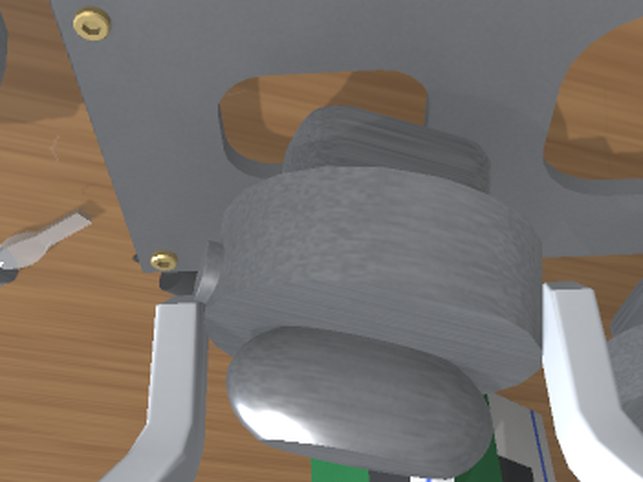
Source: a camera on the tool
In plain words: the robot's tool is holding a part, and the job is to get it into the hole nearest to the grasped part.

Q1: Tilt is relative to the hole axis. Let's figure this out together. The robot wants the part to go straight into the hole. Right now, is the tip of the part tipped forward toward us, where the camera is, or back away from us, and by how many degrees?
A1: Forward toward us, 10 degrees.
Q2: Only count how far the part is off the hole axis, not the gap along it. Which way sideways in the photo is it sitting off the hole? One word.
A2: right
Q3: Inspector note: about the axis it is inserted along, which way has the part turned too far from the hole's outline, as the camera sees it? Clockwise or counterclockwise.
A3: clockwise
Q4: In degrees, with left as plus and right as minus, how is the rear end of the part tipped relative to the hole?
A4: +9°
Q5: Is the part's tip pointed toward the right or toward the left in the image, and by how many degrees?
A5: Toward the right, 9°
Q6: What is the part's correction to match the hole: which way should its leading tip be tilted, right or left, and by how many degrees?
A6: Left, 9 degrees
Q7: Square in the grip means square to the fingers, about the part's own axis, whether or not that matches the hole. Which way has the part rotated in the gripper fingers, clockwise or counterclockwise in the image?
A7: Clockwise
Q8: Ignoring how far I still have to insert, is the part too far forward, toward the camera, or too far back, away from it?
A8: It's too far forward.
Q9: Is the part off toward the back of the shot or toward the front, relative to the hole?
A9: Toward the front
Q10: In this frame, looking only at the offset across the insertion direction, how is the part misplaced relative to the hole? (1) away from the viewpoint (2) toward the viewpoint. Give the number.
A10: 2
